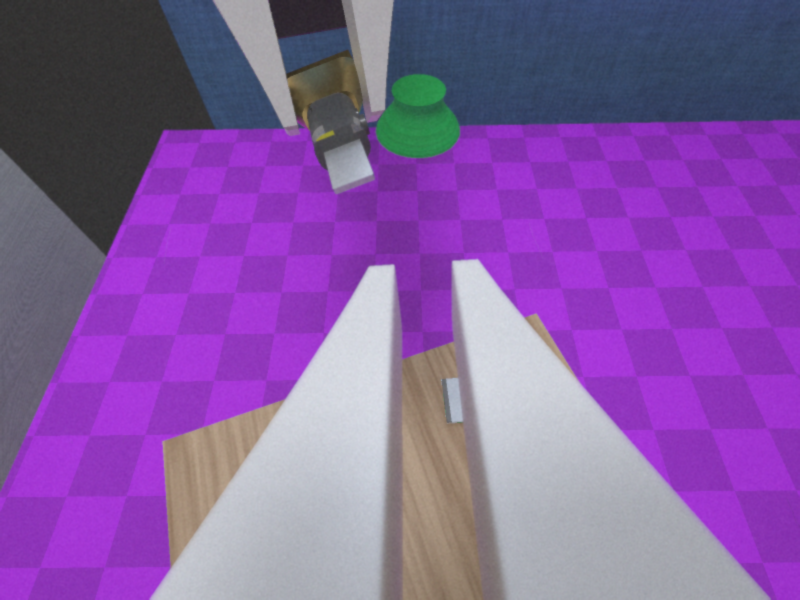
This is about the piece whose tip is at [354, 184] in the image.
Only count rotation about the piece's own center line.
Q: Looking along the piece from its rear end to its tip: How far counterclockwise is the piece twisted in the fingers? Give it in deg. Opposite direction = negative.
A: -12
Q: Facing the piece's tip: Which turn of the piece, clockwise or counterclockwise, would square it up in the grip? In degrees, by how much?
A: 12° clockwise
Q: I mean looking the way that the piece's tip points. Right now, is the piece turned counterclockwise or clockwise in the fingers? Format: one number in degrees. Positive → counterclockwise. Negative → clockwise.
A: -12
